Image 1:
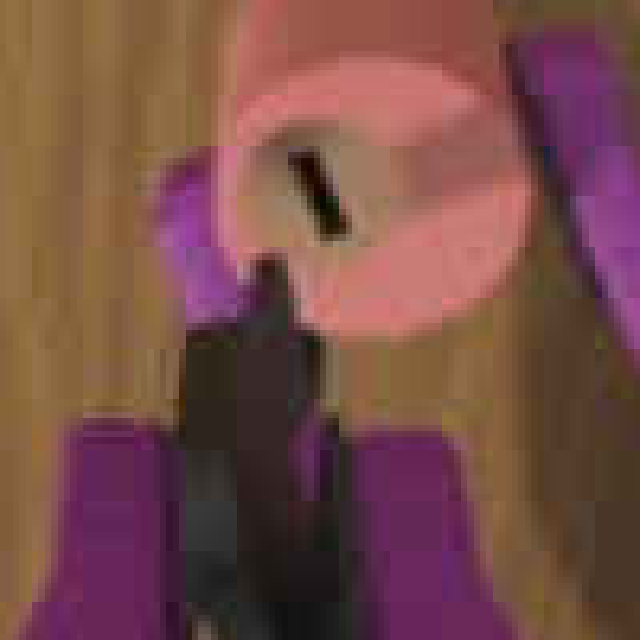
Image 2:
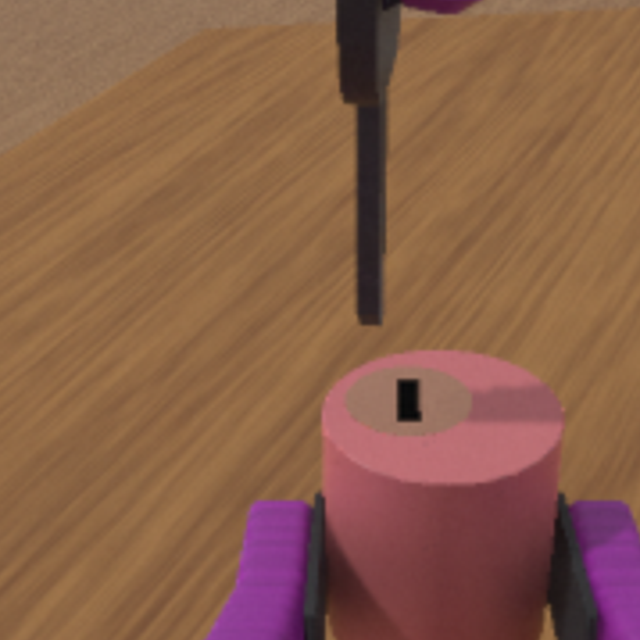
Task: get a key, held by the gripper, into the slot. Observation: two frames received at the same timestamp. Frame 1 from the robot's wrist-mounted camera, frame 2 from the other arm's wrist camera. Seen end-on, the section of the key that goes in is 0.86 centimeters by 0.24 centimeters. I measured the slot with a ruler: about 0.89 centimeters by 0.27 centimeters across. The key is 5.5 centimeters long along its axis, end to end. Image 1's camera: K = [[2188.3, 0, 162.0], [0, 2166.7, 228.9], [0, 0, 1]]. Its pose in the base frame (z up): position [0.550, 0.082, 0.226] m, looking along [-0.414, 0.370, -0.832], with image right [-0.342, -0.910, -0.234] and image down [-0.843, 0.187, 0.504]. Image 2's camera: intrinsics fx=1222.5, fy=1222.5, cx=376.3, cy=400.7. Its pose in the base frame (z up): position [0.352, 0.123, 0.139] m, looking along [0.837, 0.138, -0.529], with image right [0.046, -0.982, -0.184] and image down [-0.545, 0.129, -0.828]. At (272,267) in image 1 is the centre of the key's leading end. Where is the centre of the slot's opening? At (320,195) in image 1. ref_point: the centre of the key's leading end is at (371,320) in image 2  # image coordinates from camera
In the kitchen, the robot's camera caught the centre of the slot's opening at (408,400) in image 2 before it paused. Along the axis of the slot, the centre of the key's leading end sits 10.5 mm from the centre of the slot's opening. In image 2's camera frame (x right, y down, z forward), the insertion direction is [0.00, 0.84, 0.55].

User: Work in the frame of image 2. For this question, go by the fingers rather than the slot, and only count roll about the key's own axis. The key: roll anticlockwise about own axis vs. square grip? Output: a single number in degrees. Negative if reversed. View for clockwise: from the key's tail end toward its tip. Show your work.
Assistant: Across its tip, its midline runs from (361,319) to (382,320)
Square in the fingers, that would run from (362,317) to (381,322)
So it's rolled about 19° anticlockwise
Final answer: 19
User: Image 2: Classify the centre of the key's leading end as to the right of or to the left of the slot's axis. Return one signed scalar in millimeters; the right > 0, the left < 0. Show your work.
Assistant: Tip at (371,320), slot at (408,400)
Gap along the axis ≈ 10.5 mm
Pushed straight in, it lands at (372,400)
Its miss has a component of 36.8 px to the left
Scale that way ≈ 8.74 px/mm
Offset = 36.8 / 8.74 = 4.2 mm
Final answer: -4.2
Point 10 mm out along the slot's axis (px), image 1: (320,248)
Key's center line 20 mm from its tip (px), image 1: (268,392)
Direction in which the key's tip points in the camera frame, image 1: [0.06, -0.45, 0.89]
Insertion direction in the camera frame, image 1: [0.06, -0.46, 0.89]
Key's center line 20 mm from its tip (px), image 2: (372,146)
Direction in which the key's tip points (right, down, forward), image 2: [-0.01, 0.84, 0.54]
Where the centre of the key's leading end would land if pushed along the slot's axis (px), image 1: (274,210)
